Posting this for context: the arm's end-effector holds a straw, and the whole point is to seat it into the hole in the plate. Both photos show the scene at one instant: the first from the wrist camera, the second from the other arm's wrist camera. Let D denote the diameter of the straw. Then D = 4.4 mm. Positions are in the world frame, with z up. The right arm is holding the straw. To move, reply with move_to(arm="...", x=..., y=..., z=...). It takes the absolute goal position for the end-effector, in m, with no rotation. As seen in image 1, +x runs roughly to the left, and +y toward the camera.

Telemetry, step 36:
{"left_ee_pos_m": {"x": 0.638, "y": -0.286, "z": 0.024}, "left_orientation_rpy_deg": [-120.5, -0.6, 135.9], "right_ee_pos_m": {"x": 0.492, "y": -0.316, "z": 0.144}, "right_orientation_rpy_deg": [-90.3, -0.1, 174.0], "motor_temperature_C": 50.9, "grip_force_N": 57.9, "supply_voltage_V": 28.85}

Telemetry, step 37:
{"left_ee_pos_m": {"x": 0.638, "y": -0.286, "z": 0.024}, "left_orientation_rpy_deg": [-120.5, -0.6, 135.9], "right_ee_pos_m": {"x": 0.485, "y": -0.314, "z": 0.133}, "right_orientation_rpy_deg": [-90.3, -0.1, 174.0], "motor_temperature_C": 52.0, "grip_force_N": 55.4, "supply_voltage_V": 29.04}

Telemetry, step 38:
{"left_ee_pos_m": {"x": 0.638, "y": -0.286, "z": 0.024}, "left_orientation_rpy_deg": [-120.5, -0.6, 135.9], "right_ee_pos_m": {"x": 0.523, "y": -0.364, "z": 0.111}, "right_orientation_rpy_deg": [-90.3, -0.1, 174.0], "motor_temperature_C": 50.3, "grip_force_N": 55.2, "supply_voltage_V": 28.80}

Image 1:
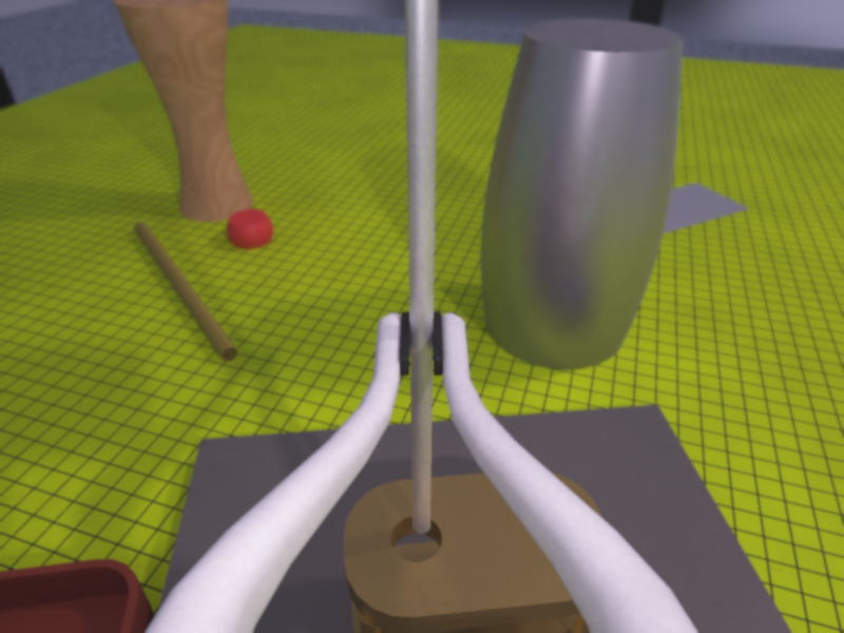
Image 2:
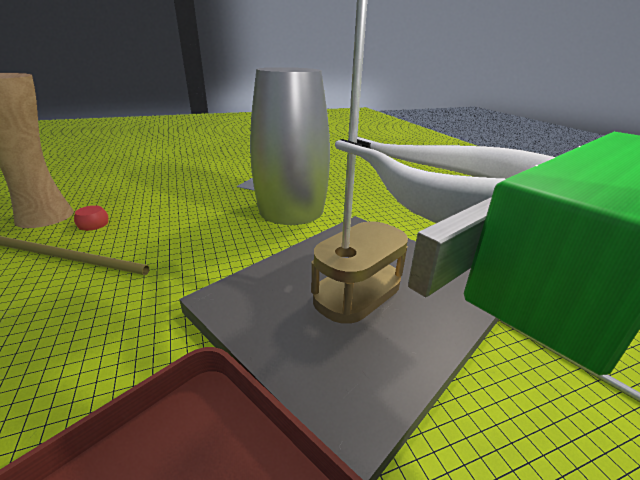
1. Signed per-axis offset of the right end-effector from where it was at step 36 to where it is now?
{"x": 0.031, "y": -0.048, "z": -0.033}
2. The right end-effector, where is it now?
{"x": 0.523, "y": -0.364, "z": 0.111}
